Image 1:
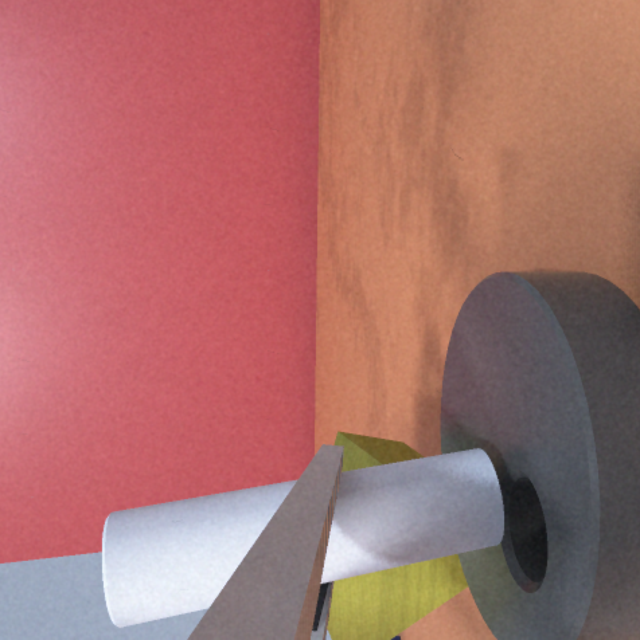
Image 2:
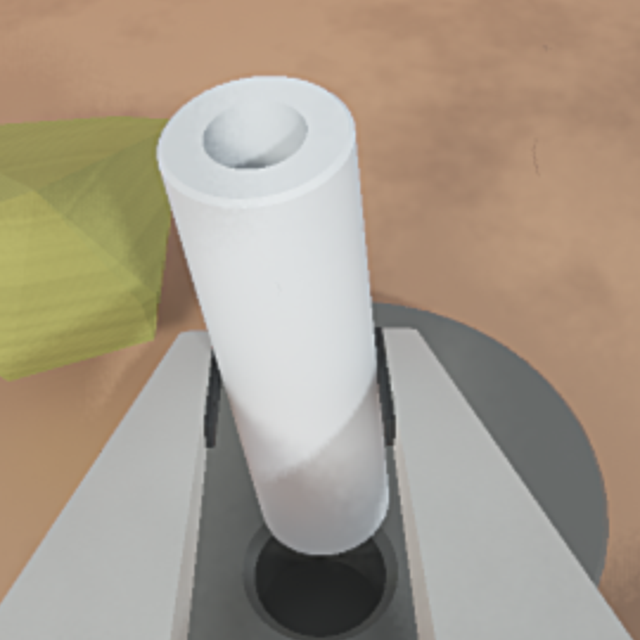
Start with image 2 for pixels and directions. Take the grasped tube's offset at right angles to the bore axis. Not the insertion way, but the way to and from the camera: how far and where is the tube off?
12 mm too far from the camera
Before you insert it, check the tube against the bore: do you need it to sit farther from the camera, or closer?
Closer
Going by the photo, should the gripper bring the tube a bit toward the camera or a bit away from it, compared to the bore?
A bit toward the camera, 12 mm.
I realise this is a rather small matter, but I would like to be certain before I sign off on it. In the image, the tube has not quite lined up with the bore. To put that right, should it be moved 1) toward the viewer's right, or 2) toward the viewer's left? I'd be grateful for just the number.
2
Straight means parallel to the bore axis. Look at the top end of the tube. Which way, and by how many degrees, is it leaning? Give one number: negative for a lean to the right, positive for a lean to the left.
+6°
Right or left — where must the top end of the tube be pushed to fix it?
It must be pushed to the right.
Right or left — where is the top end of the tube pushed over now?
It is pushed over to the left.
